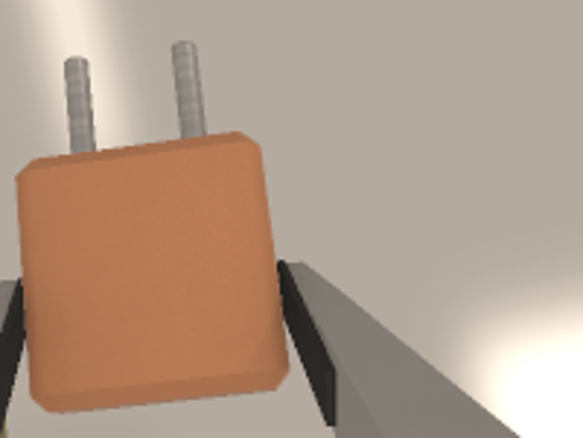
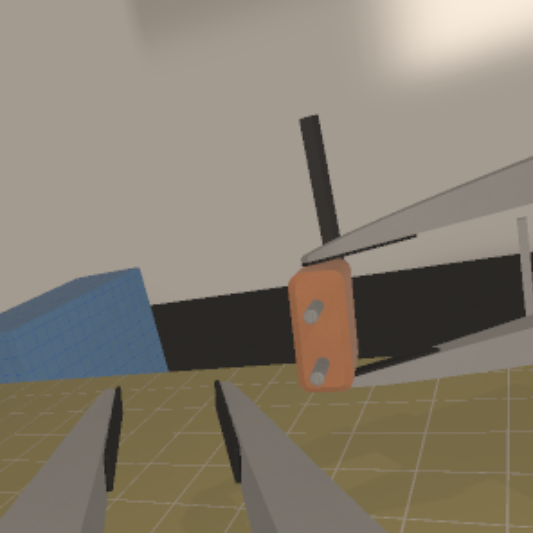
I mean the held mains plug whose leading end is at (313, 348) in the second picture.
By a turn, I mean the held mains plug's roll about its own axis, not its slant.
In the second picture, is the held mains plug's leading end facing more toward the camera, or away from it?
toward
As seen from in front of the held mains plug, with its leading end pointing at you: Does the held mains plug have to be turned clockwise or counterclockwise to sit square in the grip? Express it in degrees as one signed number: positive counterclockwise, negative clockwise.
7
